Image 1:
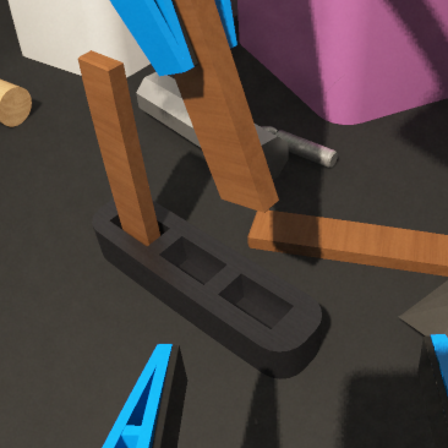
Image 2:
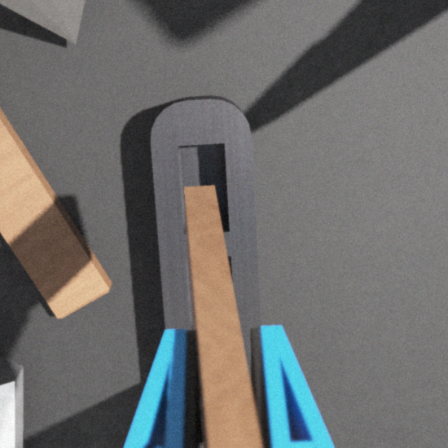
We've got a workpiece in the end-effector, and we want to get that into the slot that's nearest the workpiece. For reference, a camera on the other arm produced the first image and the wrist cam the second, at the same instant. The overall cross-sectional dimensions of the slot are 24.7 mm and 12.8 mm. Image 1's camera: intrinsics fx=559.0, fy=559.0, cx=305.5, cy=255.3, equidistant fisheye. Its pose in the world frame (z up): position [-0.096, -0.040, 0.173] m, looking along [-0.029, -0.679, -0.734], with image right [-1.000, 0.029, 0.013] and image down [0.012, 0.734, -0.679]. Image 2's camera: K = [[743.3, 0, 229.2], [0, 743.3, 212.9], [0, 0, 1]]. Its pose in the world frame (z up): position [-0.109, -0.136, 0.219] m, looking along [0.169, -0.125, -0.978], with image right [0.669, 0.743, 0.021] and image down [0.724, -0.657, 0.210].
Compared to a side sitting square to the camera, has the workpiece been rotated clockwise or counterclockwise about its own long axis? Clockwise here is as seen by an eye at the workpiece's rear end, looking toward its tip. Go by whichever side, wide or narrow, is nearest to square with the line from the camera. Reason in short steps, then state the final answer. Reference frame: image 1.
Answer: Across its tip, its midline runs from x=244, y=206 to x=255, y=197
Square to the camera, that would run from x=242, y=204 to x=257, y=199
So it's rolled about 35° counterclockwise
So: Counterclockwise
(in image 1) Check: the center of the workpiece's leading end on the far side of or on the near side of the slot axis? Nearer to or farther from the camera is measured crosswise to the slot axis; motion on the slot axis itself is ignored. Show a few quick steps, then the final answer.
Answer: Tip at x=250, y=201, slot at x=255, y=300
Gap along the axis ≈ 47.2 mm
Pushed straight in, it lands at x=258, y=302
Its miss has a component of 1.9 px to the near side
Scale that way ≈ 2.22 px/mm
Offset = 1.9 / 2.22 = 0.9 mm
So: Near side
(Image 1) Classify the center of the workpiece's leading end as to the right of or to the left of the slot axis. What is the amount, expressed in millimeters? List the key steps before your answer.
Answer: Tip at x=250, y=201, slot at x=255, y=300
Gap along the axis ≈ 47.2 mm
Pushed straight in, it lands at x=258, y=302
Its miss has a component of 2.5 px right
Scale that way ≈ 2.83 px/mm
Offset = 2.5 / 2.83 = 0.9 mm
So: Right, 0.9 mm
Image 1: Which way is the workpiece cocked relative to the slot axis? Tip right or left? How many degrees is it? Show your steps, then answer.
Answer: Tip at x=250, y=201
50 mm back along its center line: x=193, y=43
If it were straight, that would be at x=239, y=45
The difference has a component of 47.0 px left
At about 4.12 px/mm, that's 47.0 / 4.12 = 11.4 mm
Its rear end leans asin(11.4 / 50) = 13° that way, so its tip points right
So: Right, 13 degrees
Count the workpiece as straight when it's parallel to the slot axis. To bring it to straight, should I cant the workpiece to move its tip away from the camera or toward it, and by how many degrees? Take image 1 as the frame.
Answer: Tip away from the camera, 8°
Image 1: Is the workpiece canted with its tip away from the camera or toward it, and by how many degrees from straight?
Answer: Tip toward the camera, 8°
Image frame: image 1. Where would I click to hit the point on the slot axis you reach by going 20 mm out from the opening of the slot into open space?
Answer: x=252, y=262
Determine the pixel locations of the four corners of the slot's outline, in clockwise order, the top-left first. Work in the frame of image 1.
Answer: x=217, y=294, x=241, y=273, x=294, y=306, x=271, y=329
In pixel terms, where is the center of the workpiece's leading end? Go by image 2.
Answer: x=200, y=223
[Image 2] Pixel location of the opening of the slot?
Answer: x=203, y=189
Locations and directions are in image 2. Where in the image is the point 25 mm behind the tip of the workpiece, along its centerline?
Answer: x=208, y=287
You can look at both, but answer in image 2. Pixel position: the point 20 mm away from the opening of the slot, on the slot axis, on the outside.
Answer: x=202, y=203
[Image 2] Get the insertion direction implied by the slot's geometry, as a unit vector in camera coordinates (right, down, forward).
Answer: [-0.02, -0.21, 0.98]
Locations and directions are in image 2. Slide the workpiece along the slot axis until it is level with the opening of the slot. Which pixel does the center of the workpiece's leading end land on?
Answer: x=203, y=185
